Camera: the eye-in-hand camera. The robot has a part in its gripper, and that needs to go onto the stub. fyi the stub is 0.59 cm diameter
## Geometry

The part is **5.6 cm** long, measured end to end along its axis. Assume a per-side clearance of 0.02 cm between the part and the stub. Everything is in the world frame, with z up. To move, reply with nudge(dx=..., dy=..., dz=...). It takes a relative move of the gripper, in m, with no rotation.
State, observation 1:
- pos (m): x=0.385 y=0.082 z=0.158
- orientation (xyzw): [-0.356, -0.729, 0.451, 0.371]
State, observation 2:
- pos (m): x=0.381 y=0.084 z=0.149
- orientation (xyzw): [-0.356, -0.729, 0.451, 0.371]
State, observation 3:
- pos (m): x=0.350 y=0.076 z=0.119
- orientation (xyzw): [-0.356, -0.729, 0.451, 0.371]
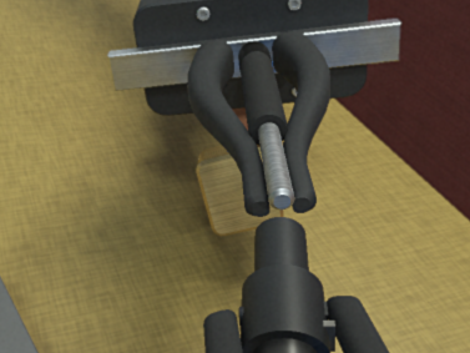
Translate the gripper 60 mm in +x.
nudge(dx=0.060, dy=0.000, dz=0.000)
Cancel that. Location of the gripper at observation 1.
x=0.385 y=0.082 z=0.158
